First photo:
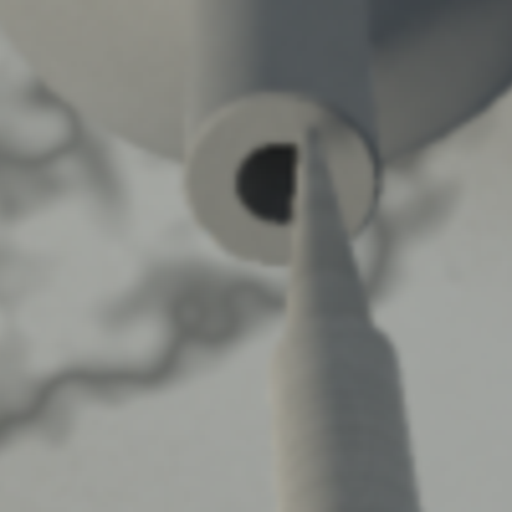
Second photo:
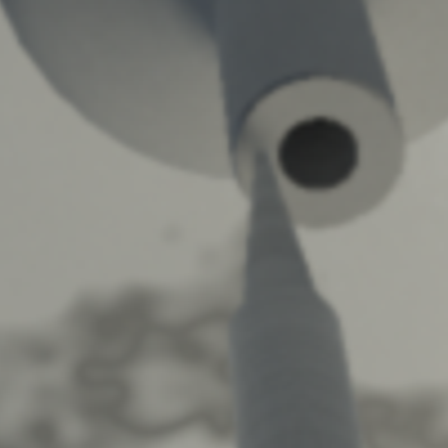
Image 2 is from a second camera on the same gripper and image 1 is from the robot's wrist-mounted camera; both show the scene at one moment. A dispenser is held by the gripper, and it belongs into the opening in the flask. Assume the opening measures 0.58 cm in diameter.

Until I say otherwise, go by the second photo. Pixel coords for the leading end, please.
(261,156)
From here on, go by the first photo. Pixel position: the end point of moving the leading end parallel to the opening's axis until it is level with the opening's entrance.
(309,131)
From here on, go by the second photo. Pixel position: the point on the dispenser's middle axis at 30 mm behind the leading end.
(289,373)
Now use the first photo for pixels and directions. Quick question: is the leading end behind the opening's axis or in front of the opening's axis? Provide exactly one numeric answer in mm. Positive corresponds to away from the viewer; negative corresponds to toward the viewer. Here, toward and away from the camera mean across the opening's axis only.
-3.6
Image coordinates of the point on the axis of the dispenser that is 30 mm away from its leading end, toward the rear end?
(339,418)
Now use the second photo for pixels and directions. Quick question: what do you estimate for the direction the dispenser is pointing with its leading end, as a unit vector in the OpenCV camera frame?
[0.02, -0.30, 0.95]
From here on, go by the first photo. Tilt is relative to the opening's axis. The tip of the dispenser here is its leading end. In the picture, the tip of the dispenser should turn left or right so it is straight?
right
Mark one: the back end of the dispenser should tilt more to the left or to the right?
left
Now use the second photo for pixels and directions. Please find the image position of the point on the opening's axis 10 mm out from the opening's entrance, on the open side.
(332,220)
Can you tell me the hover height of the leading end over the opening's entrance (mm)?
0.2 mm
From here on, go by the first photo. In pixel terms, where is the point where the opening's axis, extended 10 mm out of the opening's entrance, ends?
(281,268)
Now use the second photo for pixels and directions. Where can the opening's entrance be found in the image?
(318,154)
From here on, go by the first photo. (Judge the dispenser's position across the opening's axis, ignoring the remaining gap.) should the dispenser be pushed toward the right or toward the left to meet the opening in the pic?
toward the left
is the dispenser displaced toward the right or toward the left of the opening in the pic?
toward the right
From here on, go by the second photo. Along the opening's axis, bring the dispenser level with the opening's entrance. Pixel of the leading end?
(261,155)
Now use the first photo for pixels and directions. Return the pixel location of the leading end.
(309,132)
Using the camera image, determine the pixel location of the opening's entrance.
(281,183)
